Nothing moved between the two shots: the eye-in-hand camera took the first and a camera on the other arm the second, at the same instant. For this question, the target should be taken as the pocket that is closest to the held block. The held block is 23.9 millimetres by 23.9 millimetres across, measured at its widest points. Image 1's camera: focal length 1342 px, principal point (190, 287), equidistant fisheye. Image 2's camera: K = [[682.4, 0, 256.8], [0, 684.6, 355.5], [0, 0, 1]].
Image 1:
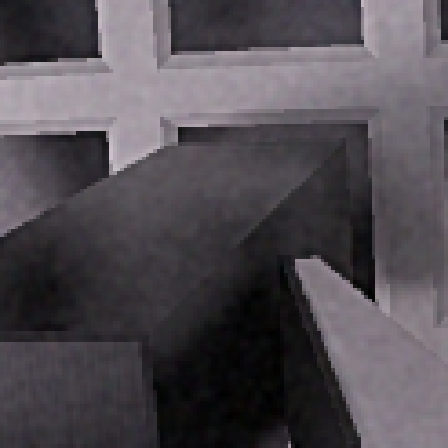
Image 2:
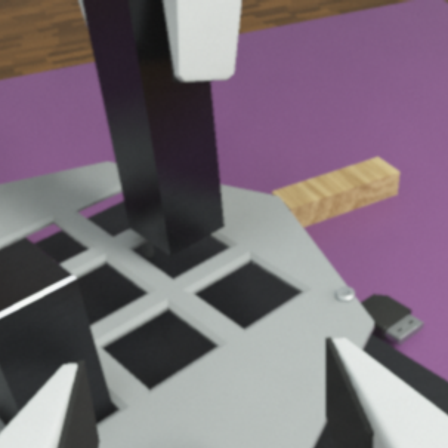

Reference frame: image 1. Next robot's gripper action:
It's lined up and straight, so push it straight in.
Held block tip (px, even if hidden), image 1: (261, 231)
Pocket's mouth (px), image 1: (275, 221)
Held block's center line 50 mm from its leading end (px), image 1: (152, 341)
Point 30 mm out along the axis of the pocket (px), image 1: (223, 275)
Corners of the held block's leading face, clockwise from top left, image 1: (171, 148), (342, 142), (351, 314), (184, 315)
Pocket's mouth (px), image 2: (179, 244)
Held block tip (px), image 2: (177, 228)
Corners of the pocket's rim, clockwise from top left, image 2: (128, 245), (185, 216), (230, 244), (172, 276)
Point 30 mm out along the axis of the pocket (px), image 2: (167, 169)
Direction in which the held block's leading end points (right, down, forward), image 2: [0.05, 0.72, 0.70]
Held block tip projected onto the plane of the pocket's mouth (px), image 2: (179, 245)
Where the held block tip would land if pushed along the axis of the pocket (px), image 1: (272, 220)
